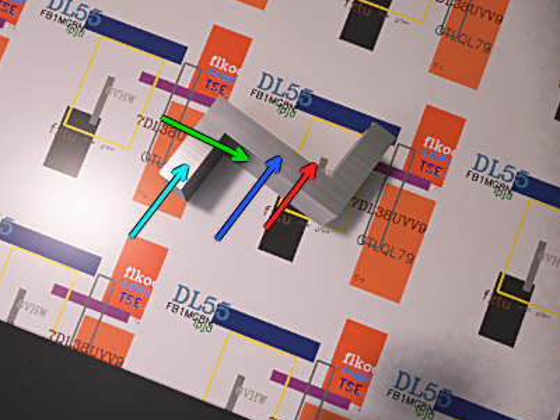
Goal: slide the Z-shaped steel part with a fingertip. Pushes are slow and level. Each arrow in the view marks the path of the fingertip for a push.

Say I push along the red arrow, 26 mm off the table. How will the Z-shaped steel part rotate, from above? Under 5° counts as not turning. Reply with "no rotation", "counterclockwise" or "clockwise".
counterclockwise
